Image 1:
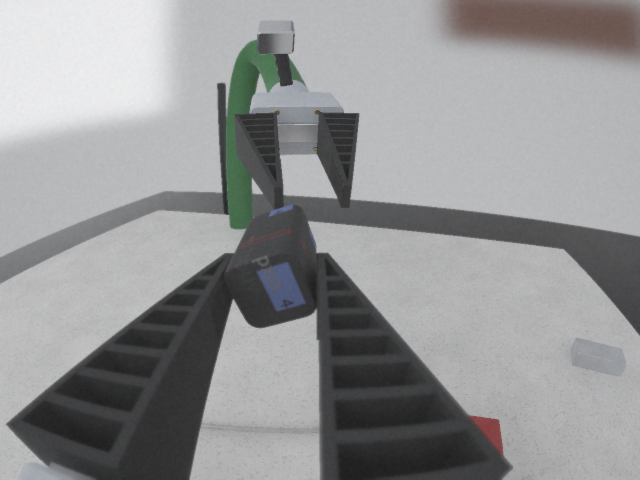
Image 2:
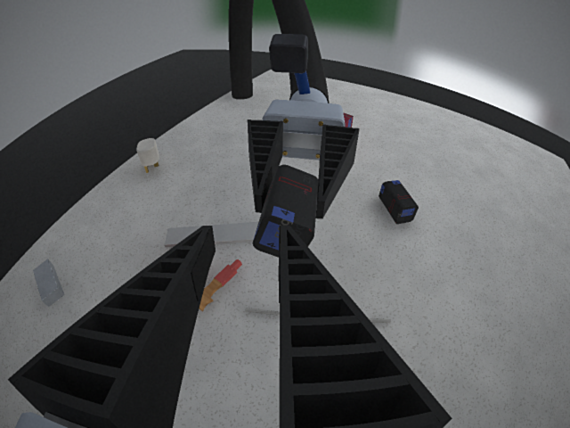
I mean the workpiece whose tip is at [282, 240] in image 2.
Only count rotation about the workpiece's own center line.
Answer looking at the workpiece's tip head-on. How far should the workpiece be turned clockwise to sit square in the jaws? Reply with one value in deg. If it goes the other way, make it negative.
-19

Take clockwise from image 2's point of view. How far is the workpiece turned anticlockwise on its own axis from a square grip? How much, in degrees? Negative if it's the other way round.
-19

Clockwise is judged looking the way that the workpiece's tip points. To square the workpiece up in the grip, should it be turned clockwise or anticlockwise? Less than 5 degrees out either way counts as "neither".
Clockwise

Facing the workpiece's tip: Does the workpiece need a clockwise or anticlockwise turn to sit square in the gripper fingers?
Anticlockwise
